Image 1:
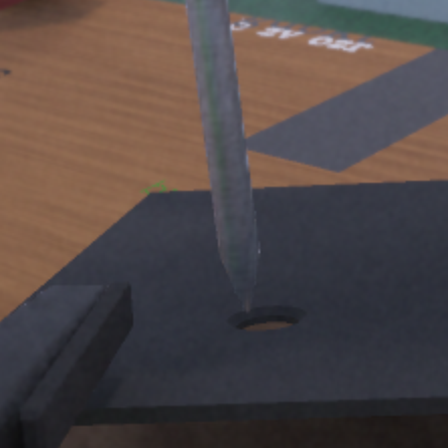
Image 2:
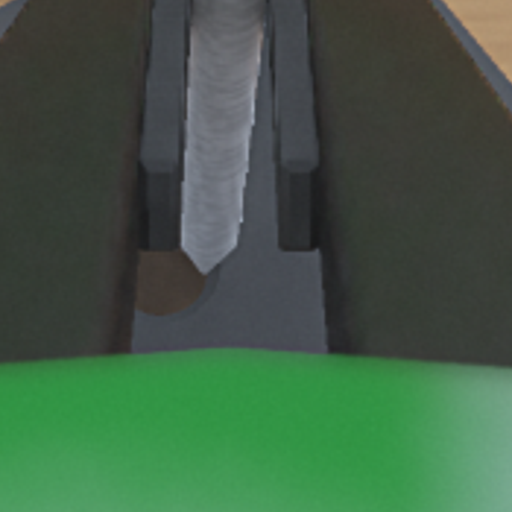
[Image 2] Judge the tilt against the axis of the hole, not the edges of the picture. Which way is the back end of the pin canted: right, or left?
It's canted right.
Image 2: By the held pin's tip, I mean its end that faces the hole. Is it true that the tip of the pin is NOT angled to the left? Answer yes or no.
no
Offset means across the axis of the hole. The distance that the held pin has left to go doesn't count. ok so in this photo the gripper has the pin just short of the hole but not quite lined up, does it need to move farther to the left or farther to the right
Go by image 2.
farther to the left
